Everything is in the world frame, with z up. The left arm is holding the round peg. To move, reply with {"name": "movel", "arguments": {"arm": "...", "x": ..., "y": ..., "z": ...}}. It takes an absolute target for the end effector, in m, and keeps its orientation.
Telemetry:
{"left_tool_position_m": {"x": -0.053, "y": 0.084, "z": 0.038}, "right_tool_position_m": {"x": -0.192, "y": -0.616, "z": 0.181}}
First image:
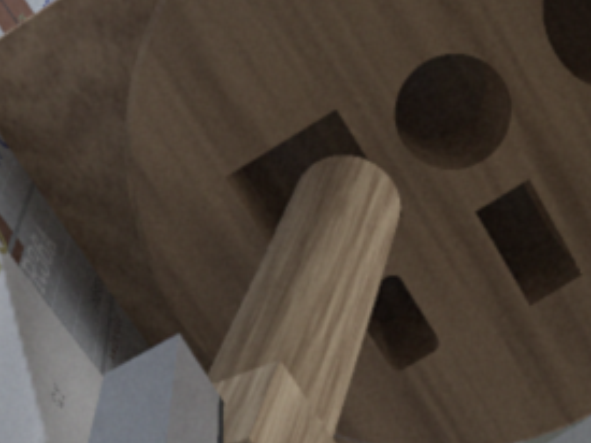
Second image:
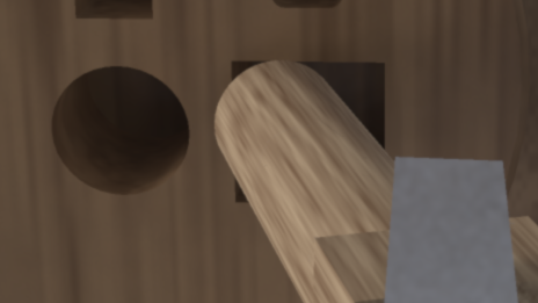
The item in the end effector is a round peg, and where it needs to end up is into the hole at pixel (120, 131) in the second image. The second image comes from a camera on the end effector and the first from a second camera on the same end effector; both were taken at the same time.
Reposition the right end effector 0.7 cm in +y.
{"name": "movel", "arguments": {"arm": "right", "x": -0.192, "y": -0.609, "z": 0.181}}
